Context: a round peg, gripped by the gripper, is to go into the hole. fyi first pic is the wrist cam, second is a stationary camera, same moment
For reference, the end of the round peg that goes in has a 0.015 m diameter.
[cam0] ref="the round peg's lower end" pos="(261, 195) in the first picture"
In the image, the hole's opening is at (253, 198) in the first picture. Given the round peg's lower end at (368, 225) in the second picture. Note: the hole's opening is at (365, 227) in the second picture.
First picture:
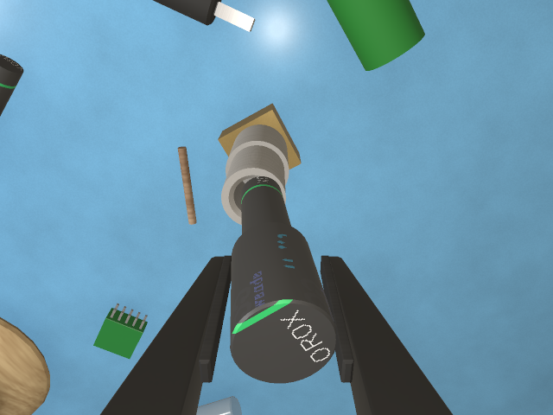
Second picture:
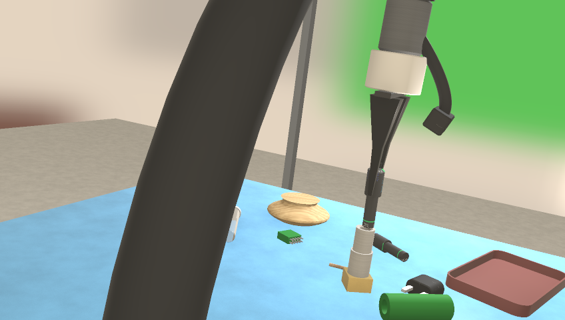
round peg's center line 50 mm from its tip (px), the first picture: (273, 272)
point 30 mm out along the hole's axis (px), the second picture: (369, 205)
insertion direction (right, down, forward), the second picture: [-0.12, 0.97, 0.22]
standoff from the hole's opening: 0.4 cm
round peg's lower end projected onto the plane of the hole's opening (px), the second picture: (367, 229)
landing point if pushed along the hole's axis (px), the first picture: (261, 191)

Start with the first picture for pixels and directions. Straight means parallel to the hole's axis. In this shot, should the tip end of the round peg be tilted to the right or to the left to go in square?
It should be tilted to the right.

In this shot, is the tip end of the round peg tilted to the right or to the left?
It's tilted to the left.

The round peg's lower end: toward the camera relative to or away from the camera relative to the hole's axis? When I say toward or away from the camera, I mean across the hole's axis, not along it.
toward

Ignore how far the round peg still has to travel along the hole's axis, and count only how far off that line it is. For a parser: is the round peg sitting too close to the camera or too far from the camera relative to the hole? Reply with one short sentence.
It is too close to the camera.
